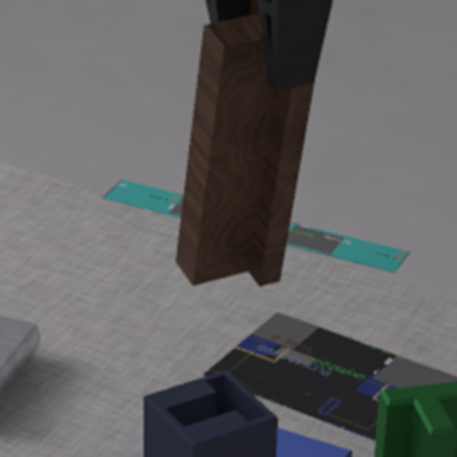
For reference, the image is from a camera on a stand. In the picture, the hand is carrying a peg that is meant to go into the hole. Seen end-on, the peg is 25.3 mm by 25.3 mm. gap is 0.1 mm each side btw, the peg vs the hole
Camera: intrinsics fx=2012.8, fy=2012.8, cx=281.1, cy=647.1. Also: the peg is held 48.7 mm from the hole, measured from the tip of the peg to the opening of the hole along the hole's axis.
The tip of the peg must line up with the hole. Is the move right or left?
Left

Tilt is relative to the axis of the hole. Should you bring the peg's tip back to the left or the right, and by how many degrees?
The right, 5.3°

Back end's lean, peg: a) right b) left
a

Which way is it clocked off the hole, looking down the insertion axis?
Clockwise

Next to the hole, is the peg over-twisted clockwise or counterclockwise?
clockwise

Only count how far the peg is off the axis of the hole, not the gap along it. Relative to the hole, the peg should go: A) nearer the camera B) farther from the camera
A

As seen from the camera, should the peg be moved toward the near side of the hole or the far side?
near

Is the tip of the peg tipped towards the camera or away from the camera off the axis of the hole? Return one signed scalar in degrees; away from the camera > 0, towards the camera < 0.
9.9

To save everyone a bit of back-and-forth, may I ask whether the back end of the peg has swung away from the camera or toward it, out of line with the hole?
Toward
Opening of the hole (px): (210, 405)
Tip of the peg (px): (222, 265)
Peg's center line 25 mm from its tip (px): (231, 198)
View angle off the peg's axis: 49.8°
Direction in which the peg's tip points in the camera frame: [-0.13, 0.62, 0.77]
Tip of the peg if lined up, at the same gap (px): (213, 268)
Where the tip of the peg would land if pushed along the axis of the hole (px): (218, 403)
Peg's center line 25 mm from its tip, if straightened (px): (223, 188)
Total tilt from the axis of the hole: 11.2°
